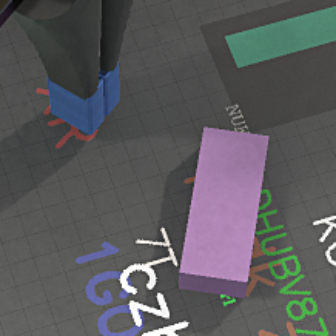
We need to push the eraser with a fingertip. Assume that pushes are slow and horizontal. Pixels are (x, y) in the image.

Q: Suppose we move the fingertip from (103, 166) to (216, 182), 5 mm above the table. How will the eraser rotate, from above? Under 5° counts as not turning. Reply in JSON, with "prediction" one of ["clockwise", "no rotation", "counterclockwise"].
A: {"prediction": "clockwise"}
